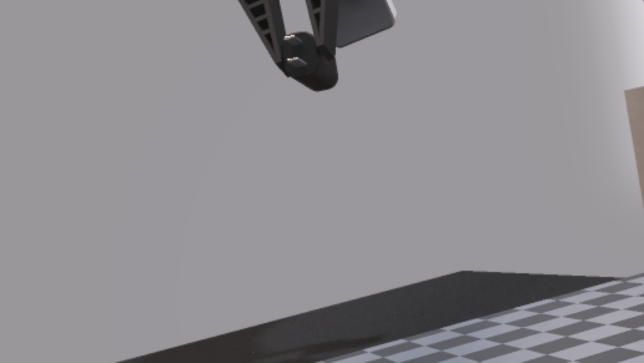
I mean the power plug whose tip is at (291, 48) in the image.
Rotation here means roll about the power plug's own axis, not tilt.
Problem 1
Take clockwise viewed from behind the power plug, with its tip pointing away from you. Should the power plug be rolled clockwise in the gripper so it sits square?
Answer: yes
